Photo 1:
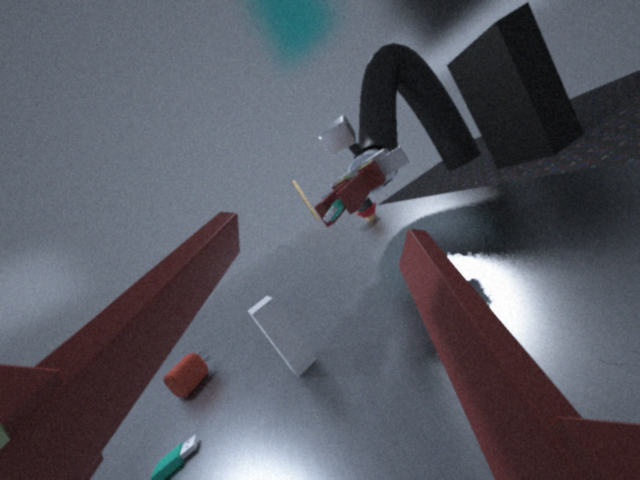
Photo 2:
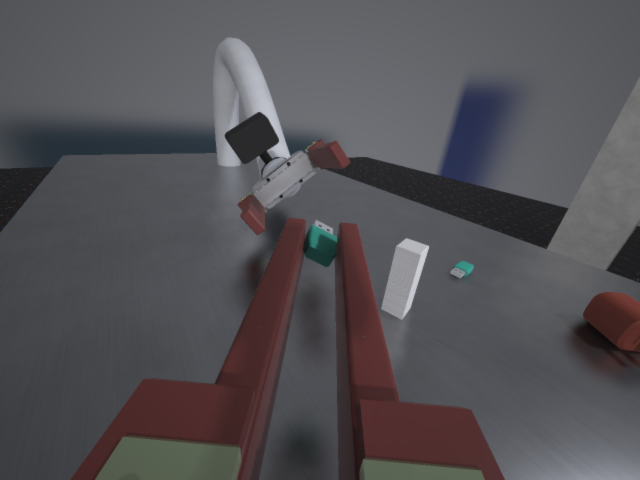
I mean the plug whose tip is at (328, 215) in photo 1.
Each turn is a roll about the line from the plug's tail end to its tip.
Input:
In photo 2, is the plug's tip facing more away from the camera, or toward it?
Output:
away

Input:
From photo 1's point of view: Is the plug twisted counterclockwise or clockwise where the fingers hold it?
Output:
counterclockwise

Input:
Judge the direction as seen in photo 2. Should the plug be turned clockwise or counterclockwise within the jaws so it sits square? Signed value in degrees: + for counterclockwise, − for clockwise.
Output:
24

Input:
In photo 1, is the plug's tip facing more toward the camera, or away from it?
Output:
toward

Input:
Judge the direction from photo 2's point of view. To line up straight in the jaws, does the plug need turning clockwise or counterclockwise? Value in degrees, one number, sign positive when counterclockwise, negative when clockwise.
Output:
24

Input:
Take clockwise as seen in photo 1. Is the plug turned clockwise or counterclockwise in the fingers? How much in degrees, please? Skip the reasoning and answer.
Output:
counterclockwise, 24 degrees
